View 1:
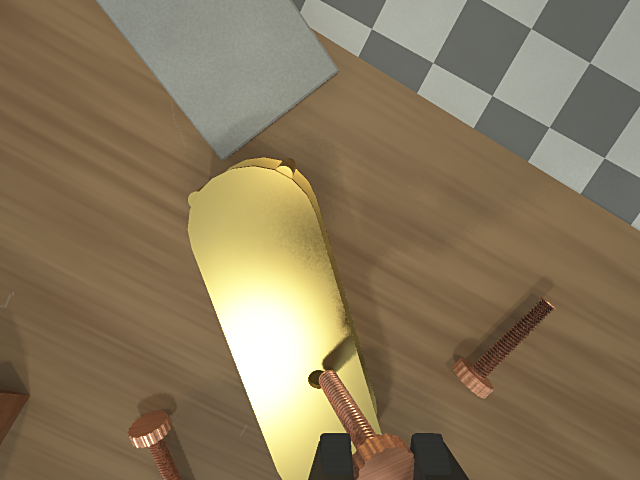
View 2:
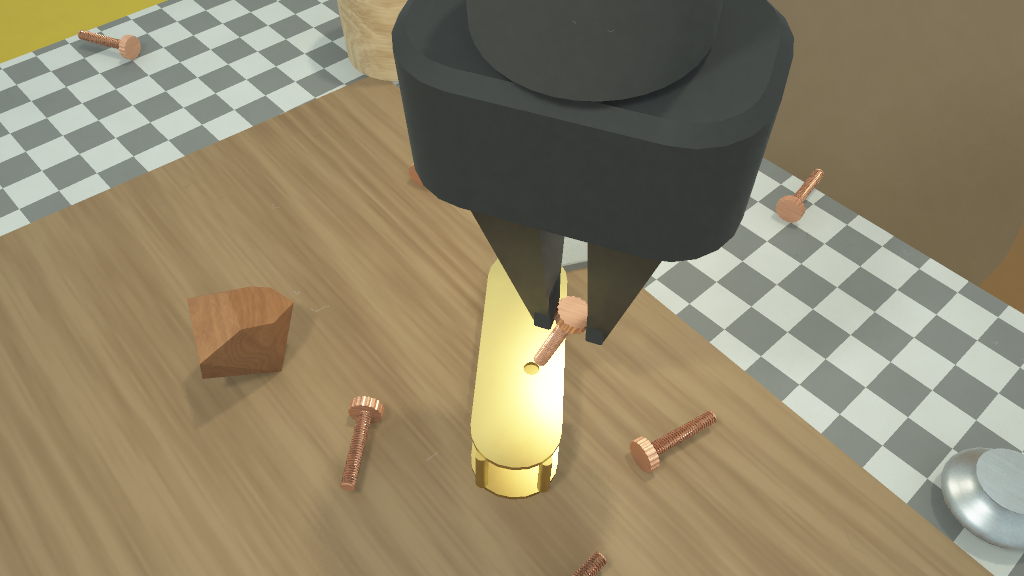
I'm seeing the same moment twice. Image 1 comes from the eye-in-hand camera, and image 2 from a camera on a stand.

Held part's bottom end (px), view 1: (327, 378)
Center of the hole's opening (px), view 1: (318, 379)
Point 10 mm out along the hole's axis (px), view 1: (318, 400)
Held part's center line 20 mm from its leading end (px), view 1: (354, 422)
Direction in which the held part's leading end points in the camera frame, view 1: [-0.30, -0.26, 0.92]
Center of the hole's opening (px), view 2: (531, 368)
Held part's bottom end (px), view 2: (540, 360)
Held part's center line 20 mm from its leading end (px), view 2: (557, 335)
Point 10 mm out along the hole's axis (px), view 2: (532, 353)
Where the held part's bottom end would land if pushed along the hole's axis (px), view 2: (539, 365)
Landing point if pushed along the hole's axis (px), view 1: (327, 371)

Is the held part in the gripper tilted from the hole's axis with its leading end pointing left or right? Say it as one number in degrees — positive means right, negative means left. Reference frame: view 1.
-18.2

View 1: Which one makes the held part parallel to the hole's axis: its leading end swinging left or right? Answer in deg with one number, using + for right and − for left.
+18.2

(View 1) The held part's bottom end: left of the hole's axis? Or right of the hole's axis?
Right

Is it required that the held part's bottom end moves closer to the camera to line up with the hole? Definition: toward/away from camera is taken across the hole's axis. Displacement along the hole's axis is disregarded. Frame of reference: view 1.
No

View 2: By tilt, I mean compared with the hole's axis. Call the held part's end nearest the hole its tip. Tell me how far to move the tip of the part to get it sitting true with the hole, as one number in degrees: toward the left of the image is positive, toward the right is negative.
-17.5°
